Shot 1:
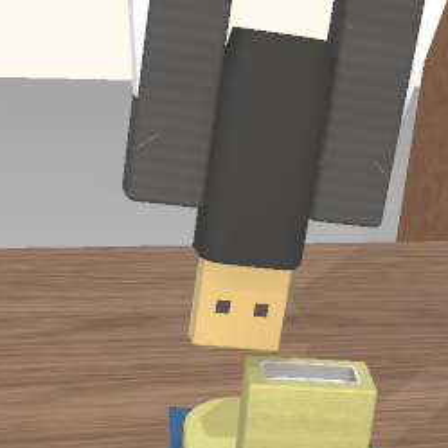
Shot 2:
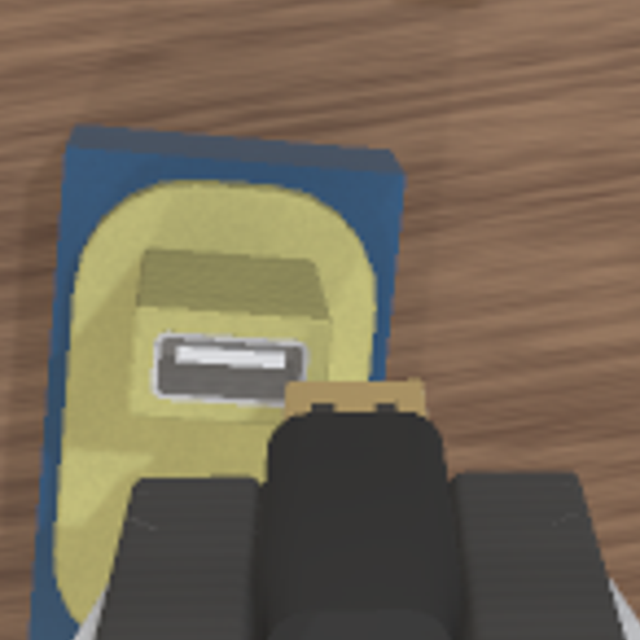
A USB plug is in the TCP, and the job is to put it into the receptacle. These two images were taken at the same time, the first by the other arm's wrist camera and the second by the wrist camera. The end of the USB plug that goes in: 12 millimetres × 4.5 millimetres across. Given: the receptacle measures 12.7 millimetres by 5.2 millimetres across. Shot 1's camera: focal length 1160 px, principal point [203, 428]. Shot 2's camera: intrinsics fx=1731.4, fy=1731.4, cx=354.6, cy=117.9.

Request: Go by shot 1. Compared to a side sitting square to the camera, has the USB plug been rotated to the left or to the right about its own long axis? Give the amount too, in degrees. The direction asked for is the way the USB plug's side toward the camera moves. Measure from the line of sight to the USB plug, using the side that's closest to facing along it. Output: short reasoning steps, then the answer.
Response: Across its tip, its midline runs from [190, 340] to [274, 347]
Square to the camera, that would run from [189, 337] to [275, 350]
So it's rolled about 14° to the right
=> 14° right
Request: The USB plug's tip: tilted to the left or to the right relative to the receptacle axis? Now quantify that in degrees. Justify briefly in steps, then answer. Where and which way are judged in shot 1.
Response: Tip at [232, 343]
30 mm back along its center line: [267, 122]
If it were straight, that would be at [252, 125]
The difference has a component of 13.1 px to the right
At about 7.84 px/mm, that's 13.1 / 7.84 = 1.7 mm
Its back end leans asin(1.7 / 30) = 3° that way, so its tip points to the left
=> 3° left
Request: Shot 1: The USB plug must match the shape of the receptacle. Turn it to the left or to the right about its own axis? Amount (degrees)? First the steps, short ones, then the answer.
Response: Across its tip, its midline runs from [190, 340] to [274, 347]
Matched to the receptacle, that would run from [189, 338] to [275, 349]
So it's rolled about 7° to the right
=> 7° left
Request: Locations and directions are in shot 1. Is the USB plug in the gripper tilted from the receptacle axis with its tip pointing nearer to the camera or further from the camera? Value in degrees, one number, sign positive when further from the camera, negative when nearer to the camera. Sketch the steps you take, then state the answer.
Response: If it were straight, the USB plug would be seen about 67° from end-on
It's seen about 74° from end-on
Its back end leans 74 - 67 = 7° further from the camera, so its tip points nearer to the camera
=> -7
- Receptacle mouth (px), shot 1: [309, 372]
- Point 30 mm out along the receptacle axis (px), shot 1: [337, 158]
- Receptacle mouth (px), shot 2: [230, 370]
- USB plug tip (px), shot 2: [354, 403]
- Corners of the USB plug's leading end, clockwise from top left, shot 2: [285, 381], [423, 378], [423, 426], [286, 428]
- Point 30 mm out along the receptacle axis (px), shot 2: [238, 495]
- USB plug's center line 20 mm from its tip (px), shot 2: [356, 513]
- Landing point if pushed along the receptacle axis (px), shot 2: [351, 392]
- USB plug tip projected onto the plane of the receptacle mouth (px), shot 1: [230, 364]
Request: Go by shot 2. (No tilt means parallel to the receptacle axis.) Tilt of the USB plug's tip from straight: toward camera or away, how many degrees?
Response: Toward, 5°
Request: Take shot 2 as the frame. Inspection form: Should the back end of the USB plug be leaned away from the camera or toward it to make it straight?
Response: The back end should be leaned 5° toward the camera.
